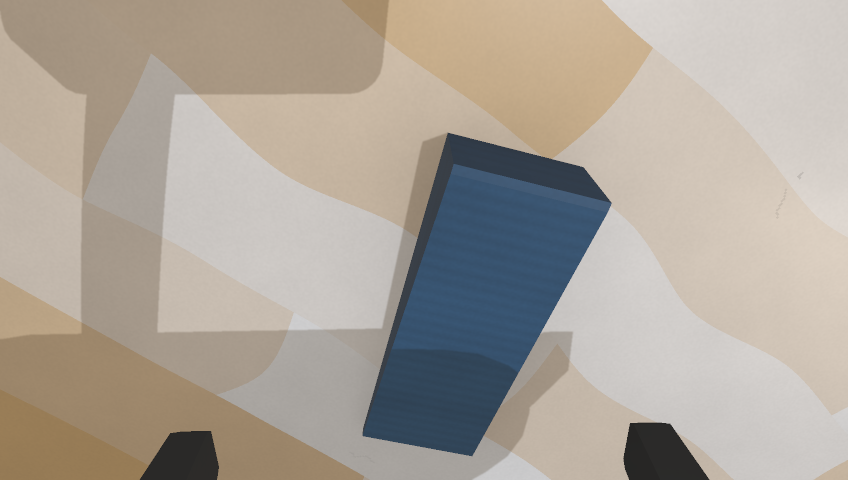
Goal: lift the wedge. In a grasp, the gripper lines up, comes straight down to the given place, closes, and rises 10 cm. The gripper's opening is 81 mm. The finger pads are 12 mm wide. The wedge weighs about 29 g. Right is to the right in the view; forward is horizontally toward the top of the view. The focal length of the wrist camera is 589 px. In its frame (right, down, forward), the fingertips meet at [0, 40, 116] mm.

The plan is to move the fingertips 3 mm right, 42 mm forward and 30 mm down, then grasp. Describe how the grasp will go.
It's held firmly, and lifts cleanly.
